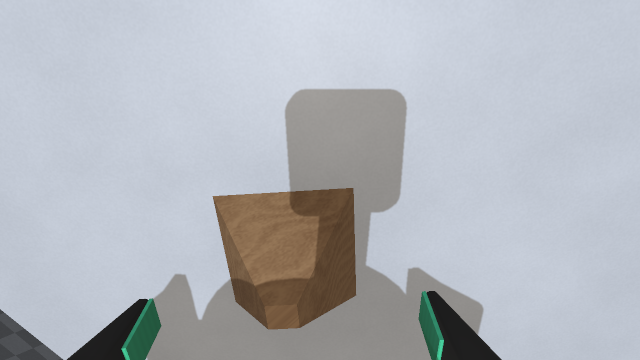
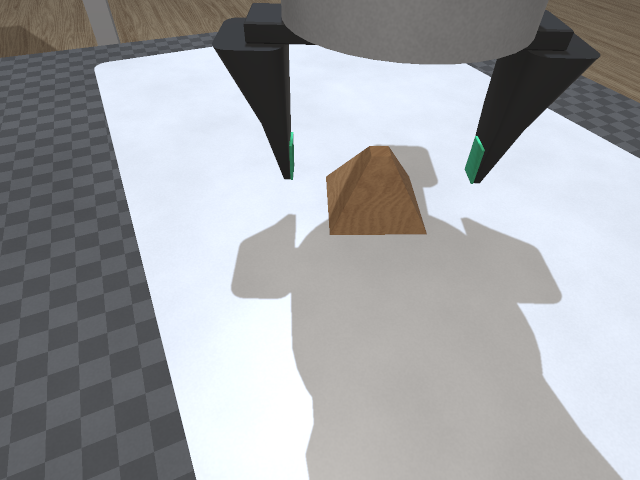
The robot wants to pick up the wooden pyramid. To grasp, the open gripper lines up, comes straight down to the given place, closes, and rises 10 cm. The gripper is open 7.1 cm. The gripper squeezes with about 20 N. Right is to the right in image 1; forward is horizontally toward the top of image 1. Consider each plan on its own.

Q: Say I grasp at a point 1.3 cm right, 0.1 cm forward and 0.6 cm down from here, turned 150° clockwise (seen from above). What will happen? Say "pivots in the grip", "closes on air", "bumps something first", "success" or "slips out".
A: slips out

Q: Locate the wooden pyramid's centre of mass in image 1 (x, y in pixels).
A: (287, 266)

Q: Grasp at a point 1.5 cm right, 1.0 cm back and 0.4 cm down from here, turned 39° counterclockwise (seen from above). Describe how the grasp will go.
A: The fingers miss it, and close on air.
